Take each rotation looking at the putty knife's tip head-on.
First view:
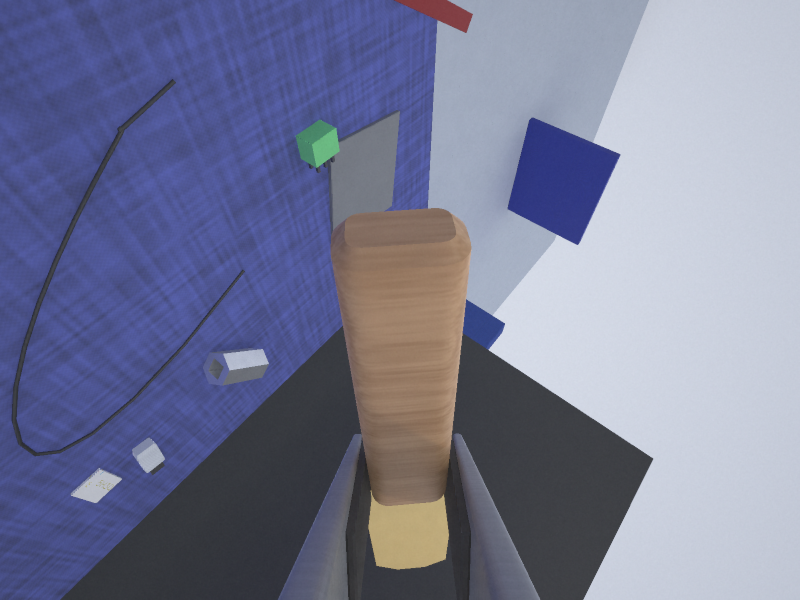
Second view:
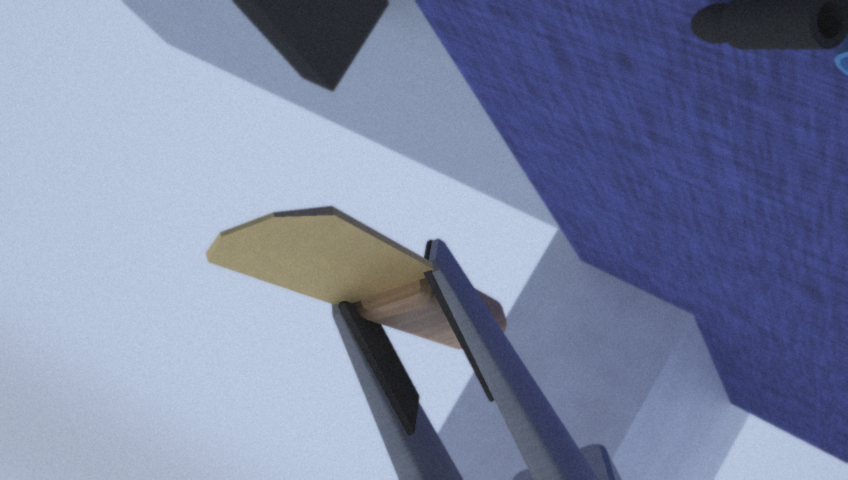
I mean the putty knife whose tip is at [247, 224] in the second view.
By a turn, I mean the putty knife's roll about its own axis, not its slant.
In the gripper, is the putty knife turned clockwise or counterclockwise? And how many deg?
Clockwise, 5°
